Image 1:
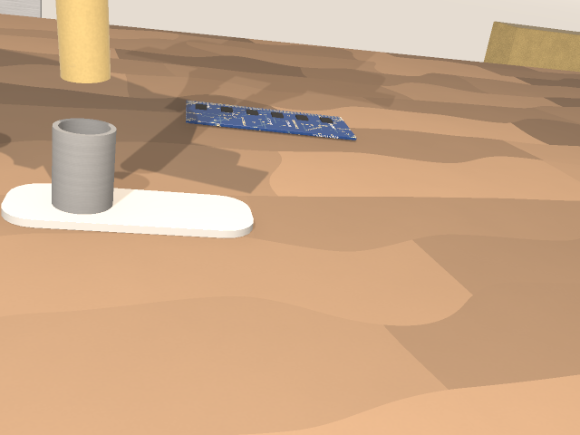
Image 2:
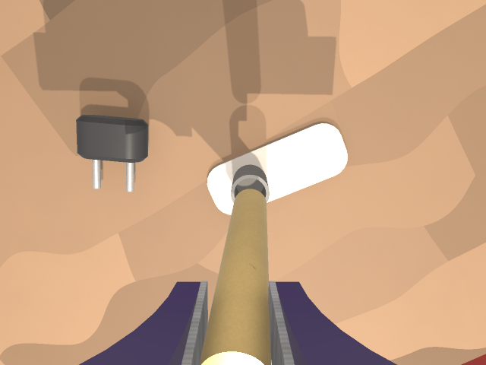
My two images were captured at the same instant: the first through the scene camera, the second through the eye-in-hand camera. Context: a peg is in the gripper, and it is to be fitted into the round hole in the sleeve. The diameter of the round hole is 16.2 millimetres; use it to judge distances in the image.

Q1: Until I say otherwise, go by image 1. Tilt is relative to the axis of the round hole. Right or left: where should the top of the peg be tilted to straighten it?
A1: right
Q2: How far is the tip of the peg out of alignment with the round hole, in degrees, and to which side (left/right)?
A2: 4 degrees, right
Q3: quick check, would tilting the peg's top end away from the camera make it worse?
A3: no
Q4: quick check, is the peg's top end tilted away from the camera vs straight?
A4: no
